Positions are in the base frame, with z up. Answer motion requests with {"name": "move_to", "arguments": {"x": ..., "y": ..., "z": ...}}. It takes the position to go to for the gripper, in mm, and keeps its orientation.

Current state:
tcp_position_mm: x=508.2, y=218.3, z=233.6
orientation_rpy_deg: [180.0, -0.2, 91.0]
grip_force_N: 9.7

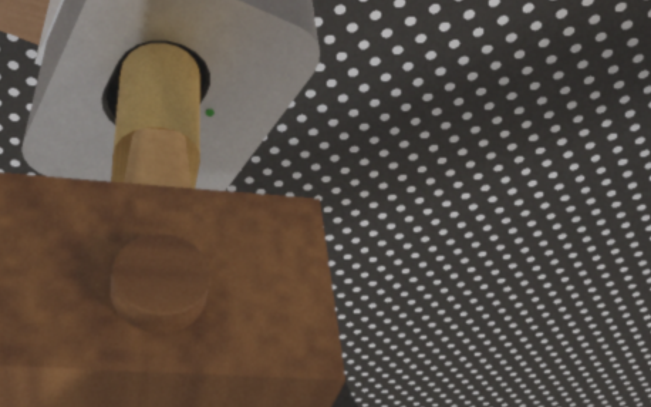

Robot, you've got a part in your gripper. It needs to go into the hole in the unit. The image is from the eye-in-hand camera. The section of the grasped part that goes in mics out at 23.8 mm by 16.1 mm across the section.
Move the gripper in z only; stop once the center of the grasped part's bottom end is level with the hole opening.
{"name": "move_to", "arguments": {"x": 508.2, "y": 218.3, "z": 233.1}}
